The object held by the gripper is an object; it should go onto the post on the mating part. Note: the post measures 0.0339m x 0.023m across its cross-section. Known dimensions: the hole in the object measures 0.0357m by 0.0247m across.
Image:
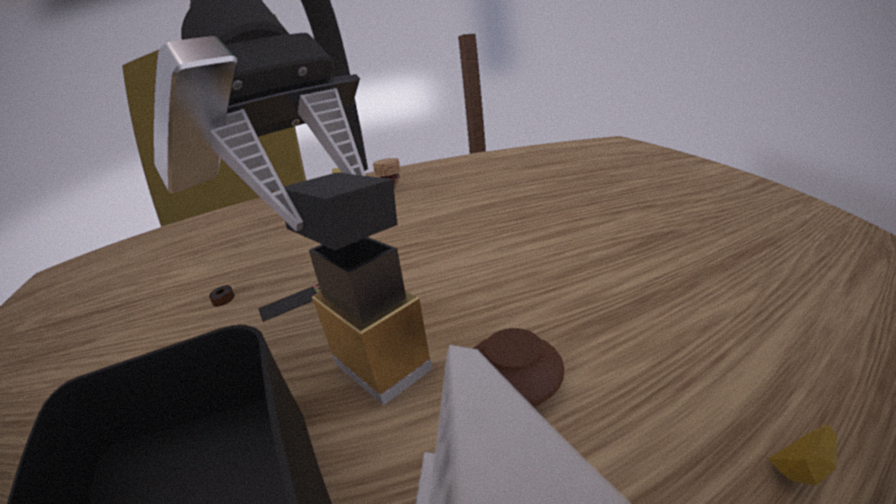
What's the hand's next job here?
Swing the object's upper end 3.6° left, pivoting on its bottom. Roll it 2.8° clockwise, as seen from its upper end. Move the object 2.6 mm right and 4.2 mm to the near side. Then guide it straight on.

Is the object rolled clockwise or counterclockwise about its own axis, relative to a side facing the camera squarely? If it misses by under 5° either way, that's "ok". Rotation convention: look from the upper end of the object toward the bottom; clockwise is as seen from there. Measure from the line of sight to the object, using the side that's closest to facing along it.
counterclockwise

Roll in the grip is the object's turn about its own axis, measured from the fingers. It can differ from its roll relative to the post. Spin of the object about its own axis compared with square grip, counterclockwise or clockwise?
counterclockwise

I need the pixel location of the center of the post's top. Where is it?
(350, 249)

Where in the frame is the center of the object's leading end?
(338, 227)

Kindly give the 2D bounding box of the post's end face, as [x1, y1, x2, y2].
[308, 230, 397, 272]

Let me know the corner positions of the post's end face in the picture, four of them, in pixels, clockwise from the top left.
(308, 249), (351, 230), (397, 248), (348, 272)

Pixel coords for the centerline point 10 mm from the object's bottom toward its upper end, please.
(335, 203)

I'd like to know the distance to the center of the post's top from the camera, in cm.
15.1 cm

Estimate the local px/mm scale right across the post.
2.4

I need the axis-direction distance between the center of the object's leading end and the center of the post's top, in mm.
8.7

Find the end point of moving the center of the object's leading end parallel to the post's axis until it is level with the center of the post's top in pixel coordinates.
(343, 246)
